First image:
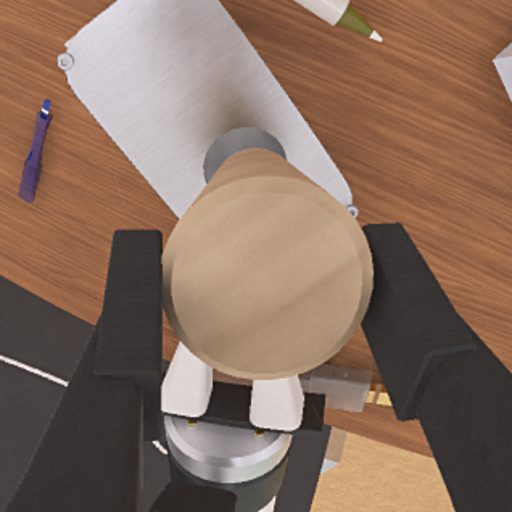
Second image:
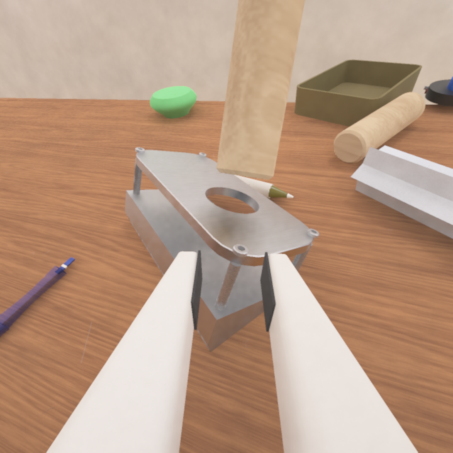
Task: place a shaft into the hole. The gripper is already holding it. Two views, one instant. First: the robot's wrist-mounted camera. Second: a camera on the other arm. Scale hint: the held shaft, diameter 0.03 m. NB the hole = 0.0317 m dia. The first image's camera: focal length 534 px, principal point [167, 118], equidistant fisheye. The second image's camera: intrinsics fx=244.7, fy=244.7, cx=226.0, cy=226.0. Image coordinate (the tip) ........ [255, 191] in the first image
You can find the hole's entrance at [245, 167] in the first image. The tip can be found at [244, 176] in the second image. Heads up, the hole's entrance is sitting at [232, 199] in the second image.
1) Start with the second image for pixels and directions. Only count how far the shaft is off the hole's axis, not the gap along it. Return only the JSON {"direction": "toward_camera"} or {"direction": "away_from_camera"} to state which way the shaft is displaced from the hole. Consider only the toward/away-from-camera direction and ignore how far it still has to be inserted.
{"direction": "toward_camera"}
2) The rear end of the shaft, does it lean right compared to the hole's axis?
No
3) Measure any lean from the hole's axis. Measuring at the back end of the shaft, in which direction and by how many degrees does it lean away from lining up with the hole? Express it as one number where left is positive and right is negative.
+9°
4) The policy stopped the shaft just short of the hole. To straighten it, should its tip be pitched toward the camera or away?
Its tip should be pitched away from the camera.
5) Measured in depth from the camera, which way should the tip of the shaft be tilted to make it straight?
Away from the camera
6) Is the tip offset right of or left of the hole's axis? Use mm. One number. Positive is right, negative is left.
+2.2
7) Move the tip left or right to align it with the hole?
Left
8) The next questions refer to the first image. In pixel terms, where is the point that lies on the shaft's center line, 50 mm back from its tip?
[258, 213]
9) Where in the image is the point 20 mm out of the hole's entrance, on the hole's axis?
[251, 190]
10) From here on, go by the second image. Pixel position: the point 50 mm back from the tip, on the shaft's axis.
[260, 71]
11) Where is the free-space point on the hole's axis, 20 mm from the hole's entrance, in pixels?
[242, 165]
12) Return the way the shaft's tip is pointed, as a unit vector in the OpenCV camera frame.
[-0.14, 0.97, 0.20]
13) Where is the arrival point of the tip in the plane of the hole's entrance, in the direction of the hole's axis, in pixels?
[235, 202]
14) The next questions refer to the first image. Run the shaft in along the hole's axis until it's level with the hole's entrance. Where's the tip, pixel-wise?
[250, 173]
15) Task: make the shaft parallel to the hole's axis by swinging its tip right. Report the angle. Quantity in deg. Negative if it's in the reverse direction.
-1
